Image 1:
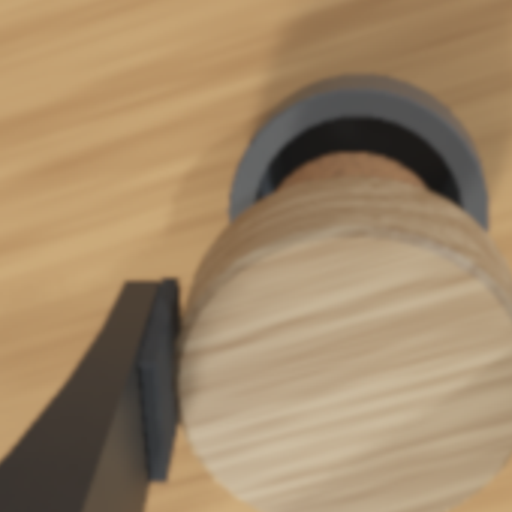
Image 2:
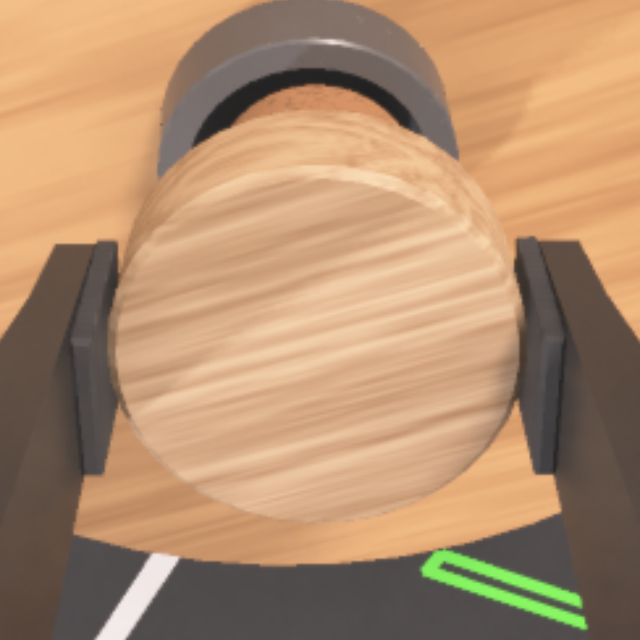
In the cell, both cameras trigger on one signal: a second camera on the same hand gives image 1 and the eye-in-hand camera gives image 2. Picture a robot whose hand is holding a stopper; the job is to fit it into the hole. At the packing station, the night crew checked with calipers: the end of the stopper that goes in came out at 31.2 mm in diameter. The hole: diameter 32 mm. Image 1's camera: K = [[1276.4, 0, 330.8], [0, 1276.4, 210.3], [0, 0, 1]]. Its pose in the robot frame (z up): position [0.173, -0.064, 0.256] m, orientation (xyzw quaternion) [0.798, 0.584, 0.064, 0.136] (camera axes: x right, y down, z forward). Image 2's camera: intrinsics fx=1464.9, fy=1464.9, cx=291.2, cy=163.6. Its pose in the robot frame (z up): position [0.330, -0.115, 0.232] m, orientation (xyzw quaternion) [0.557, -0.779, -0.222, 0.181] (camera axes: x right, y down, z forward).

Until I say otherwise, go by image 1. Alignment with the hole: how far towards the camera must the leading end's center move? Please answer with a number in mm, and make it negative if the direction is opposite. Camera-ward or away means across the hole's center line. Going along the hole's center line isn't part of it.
1

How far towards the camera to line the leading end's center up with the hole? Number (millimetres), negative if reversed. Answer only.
1

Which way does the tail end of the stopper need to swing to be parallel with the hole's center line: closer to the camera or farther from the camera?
Closer

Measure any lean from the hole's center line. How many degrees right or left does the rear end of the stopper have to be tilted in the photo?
4° left.

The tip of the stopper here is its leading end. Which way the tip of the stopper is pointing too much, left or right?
It points too much to the left.

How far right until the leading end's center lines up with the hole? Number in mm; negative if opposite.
1
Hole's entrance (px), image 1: (358, 218)
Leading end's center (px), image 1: (352, 233)
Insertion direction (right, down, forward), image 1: [0.06, -0.29, 0.95]
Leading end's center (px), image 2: (315, 178)
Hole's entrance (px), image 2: (308, 173)
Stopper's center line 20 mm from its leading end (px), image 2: (316, 252)
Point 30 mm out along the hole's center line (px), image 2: (320, 316)
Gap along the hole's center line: 3 mm
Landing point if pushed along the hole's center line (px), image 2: (314, 164)
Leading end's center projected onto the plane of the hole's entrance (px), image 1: (353, 226)
